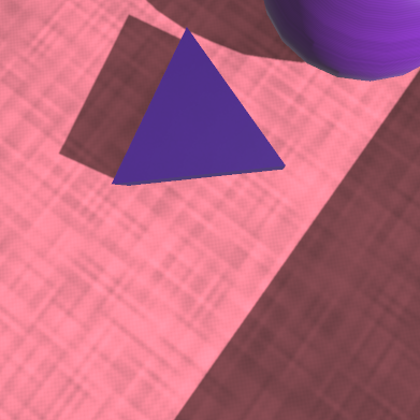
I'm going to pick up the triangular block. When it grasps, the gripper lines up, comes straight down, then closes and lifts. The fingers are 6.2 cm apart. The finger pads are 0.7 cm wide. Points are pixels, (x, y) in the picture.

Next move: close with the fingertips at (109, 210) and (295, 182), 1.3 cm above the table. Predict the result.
The fingers miss it, and close on air.
